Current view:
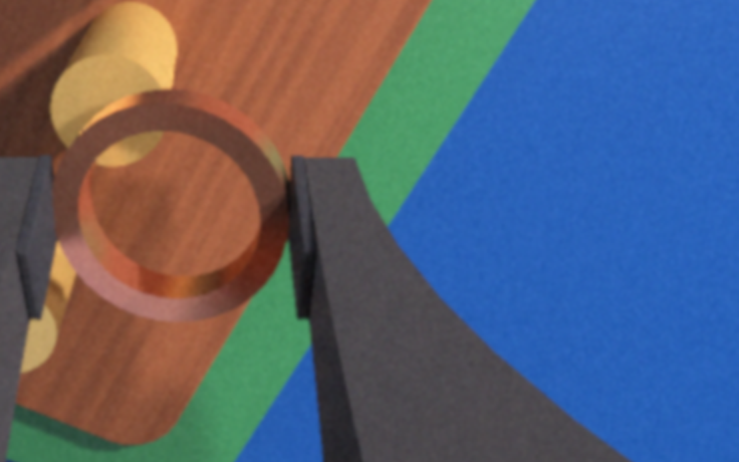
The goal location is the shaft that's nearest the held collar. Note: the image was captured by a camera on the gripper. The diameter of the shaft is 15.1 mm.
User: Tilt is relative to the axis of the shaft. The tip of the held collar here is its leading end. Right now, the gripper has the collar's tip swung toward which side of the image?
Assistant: Right
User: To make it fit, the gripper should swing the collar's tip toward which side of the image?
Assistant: Left
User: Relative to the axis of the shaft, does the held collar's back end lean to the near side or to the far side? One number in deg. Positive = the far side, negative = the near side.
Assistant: 2
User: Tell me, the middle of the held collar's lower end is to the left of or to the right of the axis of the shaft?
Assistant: right
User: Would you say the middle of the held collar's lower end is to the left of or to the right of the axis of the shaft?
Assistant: right
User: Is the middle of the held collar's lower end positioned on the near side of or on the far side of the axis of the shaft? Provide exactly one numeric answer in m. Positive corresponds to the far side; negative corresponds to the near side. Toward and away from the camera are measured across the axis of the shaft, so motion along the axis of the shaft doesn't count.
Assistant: 0.0057
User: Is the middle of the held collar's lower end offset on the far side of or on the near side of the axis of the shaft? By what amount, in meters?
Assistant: far side, 0.0057 m
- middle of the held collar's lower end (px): (176, 199)
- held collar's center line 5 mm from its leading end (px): (169, 216)
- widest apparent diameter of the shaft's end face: 117 px
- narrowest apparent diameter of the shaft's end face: 110 px
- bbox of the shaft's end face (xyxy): [51, 54, 167, 165]
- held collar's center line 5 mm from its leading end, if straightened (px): (174, 216)
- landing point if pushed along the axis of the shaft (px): (178, 167)
